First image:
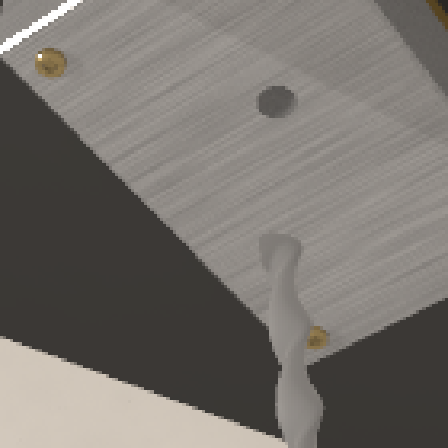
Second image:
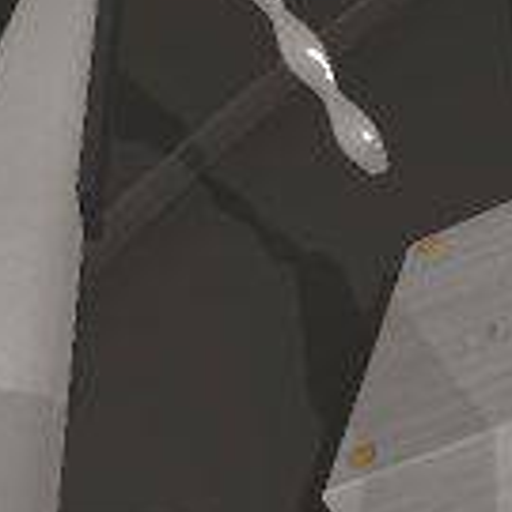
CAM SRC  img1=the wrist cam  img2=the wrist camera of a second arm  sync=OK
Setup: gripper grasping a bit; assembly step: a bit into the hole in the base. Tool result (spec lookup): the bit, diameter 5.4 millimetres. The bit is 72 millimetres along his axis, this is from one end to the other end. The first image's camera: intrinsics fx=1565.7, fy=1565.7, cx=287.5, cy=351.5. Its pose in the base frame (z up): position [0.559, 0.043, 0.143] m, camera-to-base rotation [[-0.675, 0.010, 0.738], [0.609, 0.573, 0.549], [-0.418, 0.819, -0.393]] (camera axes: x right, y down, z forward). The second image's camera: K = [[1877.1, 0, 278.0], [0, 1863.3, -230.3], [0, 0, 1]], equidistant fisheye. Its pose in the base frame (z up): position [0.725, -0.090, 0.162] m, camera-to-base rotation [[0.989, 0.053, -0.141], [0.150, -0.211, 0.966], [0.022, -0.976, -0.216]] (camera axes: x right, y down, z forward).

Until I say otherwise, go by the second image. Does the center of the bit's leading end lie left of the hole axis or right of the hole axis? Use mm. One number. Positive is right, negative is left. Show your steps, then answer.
Leading end at (378, 169), hole at (478, 337)
Gap along the axis ≈ 29.1 mm
Pushed straight in, it lands at (479, 336)
Its miss has a component of 0.3 px right
Scale that way ≈ 7.13 px/mm
Offset = 0.3 / 7.13 = 0.0 mm
Answer: 0.0
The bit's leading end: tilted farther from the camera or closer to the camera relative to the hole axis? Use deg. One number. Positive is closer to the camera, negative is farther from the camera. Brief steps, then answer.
If it were straight, the bit would be seen about 73° from end-on
It's seen about 76° from end-on
Its tail end leans 76 - 73 = 3° farther from the camera, so its leading end points closer to the camera
Answer: 3
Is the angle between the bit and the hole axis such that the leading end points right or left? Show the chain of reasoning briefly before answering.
Leading end at (378, 169)
20 mm back along its center line: (300, 48)
If it were straight, that would be at (305, 47)
The difference has a component of 5.4 px left
At about 7.43 px/mm, that's 5.4 / 7.43 = 0.7 mm
Its tail end leans asin(0.7 / 20) = 2° that way, so its leading end points right
Answer: right
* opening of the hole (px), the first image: (277, 102)
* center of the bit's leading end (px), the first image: (280, 240)
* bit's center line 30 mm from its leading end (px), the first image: (301, 415)
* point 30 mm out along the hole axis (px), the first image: (280, 245)
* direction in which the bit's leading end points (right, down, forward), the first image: [-0.08, -0.71, 0.70]
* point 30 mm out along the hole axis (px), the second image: (375, 164)
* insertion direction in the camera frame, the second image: [0.50, 0.86, 0.08]
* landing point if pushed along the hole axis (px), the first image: (277, 102)
